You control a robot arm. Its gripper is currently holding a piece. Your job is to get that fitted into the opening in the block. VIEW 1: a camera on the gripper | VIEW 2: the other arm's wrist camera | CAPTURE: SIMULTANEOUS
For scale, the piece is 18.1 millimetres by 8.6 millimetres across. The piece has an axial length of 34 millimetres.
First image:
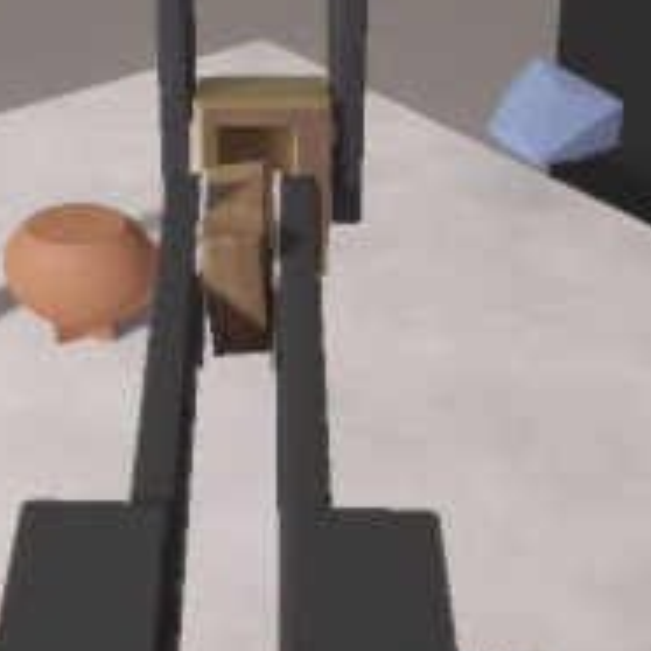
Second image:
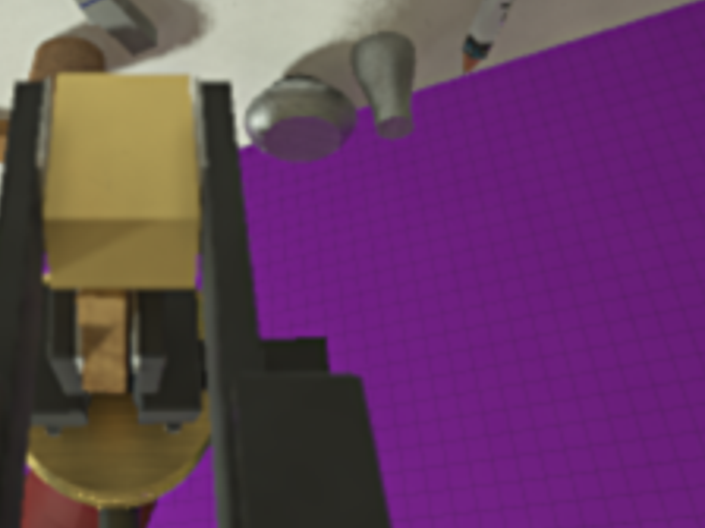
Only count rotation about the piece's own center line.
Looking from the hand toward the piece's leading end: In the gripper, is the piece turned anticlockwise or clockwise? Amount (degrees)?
7° anticlockwise

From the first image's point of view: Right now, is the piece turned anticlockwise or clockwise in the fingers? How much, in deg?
7° anticlockwise
